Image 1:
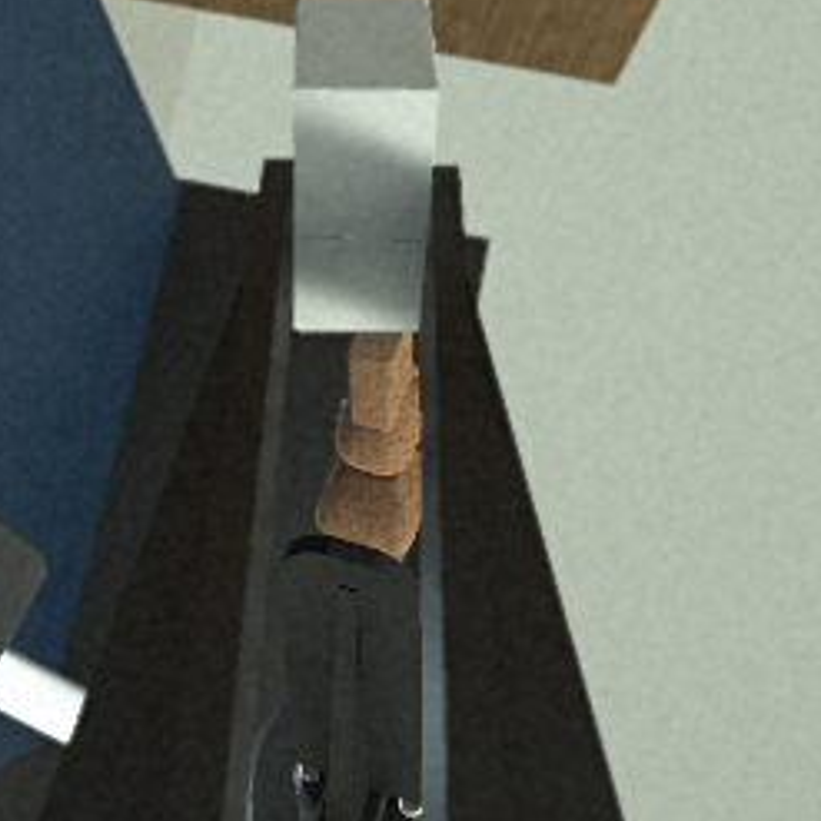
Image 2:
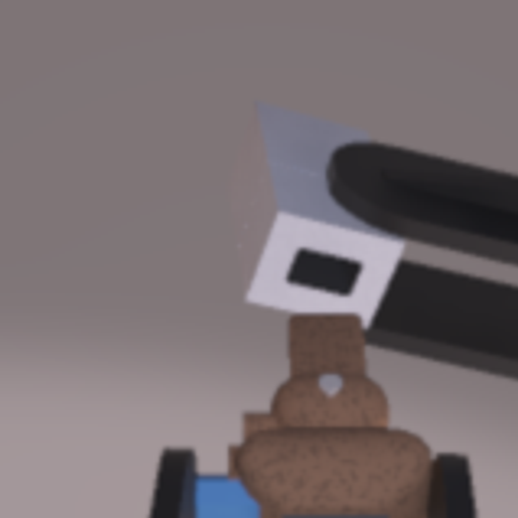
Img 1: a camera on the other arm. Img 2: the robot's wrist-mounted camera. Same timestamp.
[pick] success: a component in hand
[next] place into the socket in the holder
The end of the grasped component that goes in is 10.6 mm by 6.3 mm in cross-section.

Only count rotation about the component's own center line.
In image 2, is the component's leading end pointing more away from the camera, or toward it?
away
